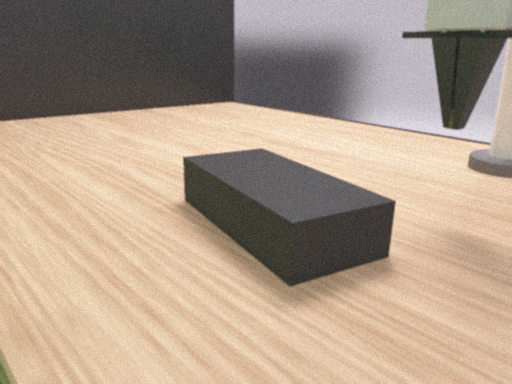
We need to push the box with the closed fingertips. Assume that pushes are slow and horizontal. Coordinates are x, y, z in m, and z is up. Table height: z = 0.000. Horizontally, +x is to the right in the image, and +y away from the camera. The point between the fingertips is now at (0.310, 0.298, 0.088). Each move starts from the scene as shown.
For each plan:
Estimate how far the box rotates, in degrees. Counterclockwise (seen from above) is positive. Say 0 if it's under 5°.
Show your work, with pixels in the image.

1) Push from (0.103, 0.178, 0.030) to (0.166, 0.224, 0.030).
Center of mass: (272, 200)
Path: (214, 238) to (299, 215)
Looking along the push, its line passes 0.053 m right of the center of mass.
Pushing on the right turns it counterclockwise.
Answer: 20

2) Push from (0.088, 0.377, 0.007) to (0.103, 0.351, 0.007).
Center of mass: (272, 200)
Path: (217, 183) to (229, 191)
The line of the push goes through the center of mass.
That leaves almost no lever to turn it.
Answer: 0

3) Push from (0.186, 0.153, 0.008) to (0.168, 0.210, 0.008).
Center of mass: (272, 200)
Path: (339, 288) to (302, 248)
The line of the push goes through the center of mass.
That leaves almost no lever to turn it.
Answer: 0

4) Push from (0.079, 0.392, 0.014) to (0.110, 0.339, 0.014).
Center of mass: (272, 200)
Path: (211, 173) to (235, 188)
The line of the push goes through the center of mass.
That leaves almost no lever to turn it.
Answer: 0
